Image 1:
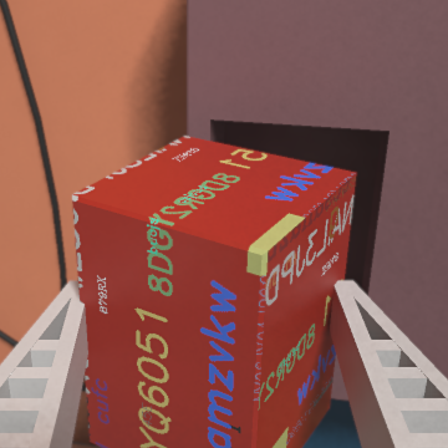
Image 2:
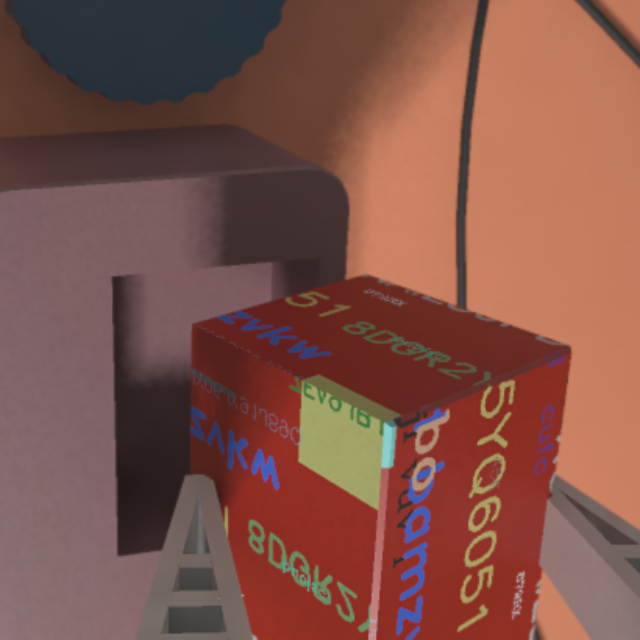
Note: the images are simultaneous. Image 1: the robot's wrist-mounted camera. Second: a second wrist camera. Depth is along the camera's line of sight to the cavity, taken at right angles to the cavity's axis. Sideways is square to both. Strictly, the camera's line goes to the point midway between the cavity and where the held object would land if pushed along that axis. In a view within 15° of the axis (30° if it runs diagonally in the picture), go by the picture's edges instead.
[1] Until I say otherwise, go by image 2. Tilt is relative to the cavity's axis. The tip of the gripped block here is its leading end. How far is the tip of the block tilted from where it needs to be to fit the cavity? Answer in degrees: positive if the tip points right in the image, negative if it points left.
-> -17°

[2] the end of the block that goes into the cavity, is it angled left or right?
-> left

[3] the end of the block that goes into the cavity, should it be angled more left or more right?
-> right

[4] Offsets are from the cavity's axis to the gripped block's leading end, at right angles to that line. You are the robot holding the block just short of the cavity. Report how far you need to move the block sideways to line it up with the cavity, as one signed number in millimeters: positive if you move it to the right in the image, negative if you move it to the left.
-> -4.5 mm

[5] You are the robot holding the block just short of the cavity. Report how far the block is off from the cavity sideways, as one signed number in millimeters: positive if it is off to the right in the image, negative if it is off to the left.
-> +4.5 mm
